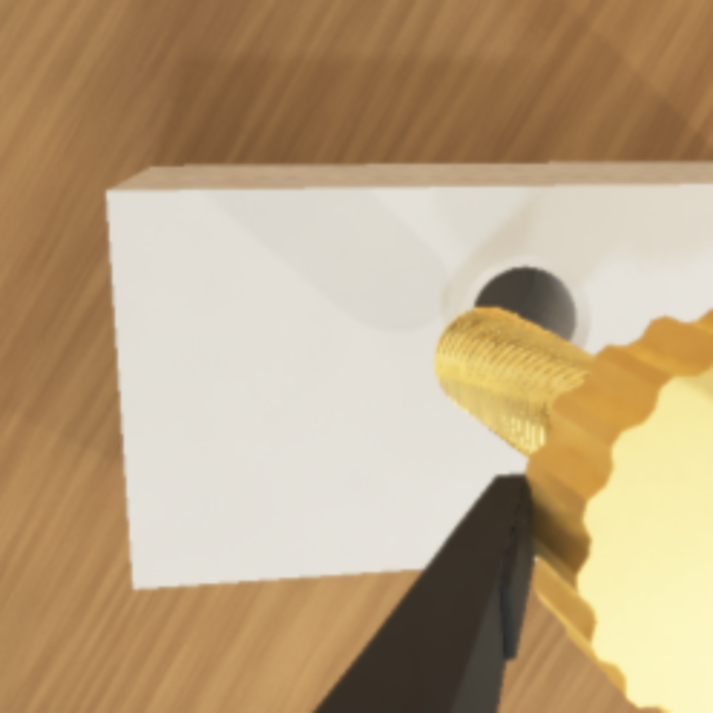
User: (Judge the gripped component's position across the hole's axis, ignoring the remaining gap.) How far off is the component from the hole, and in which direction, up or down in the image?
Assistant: 2.8 mm down
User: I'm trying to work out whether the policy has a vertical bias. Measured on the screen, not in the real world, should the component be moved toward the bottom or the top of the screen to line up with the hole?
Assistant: Top
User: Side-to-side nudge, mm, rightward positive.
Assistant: 8.3 mm
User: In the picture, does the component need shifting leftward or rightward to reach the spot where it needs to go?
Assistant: It needs shifting rightward.
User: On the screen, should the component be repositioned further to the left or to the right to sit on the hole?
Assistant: It should be repositioned further to the right.
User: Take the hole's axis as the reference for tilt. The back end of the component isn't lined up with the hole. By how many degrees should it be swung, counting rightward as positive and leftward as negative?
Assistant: -12°
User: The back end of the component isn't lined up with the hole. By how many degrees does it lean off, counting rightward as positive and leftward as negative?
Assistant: +12°
